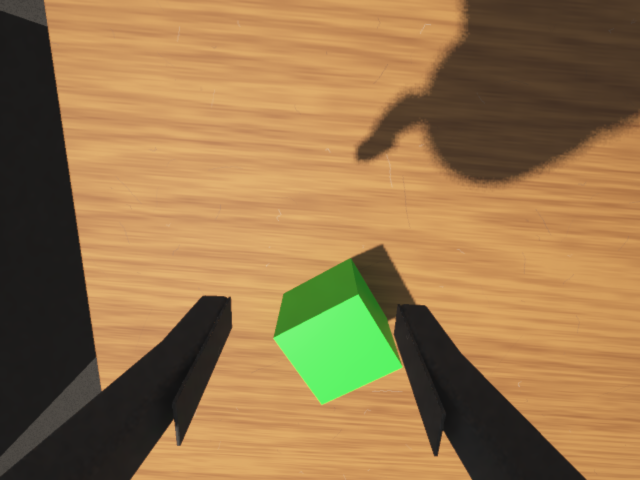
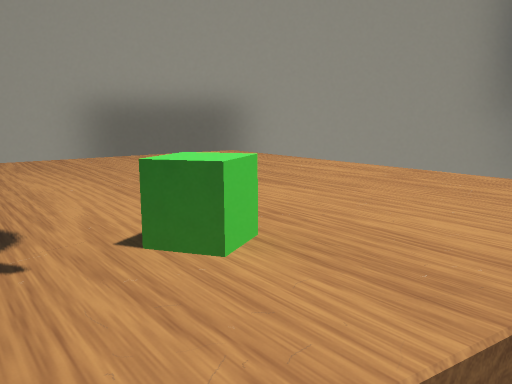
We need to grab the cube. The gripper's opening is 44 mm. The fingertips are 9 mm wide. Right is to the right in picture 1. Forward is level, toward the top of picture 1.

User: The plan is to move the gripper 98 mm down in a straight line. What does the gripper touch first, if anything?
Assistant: Nothing
